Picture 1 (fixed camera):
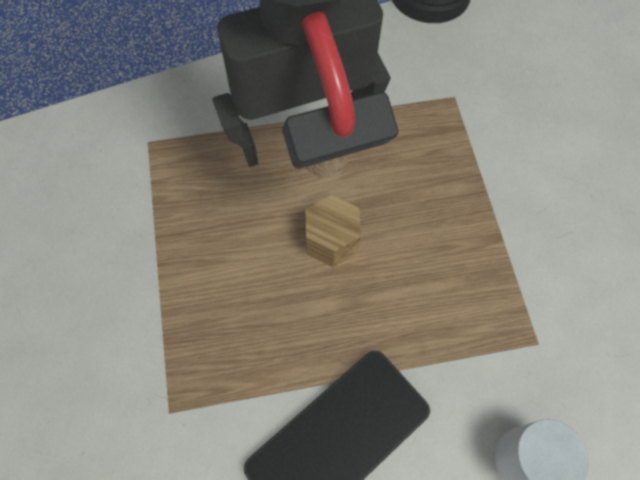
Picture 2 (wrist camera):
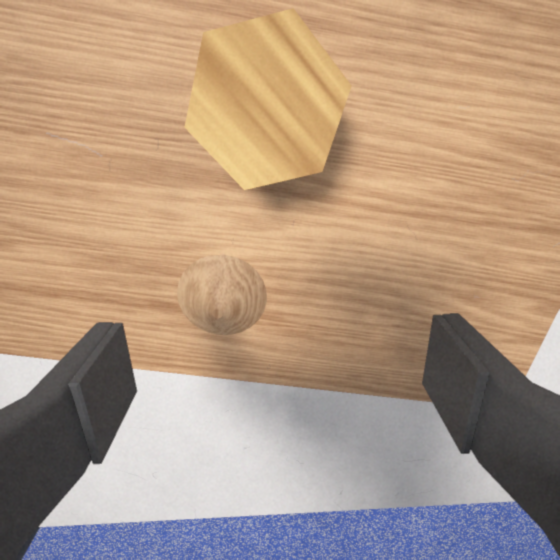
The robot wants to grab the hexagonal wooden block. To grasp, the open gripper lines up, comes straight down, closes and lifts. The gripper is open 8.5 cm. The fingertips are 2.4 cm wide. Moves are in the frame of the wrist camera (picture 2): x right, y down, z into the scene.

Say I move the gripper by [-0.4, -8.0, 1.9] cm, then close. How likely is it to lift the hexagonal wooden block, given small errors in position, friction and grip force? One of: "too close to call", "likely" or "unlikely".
likely

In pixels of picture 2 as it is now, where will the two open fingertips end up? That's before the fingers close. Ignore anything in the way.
[141, 109] and [393, 104]

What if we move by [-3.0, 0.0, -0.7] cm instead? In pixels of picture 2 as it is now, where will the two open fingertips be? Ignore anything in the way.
[6, 363] and [324, 355]

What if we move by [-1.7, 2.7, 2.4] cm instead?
[109, 420] and [351, 413]
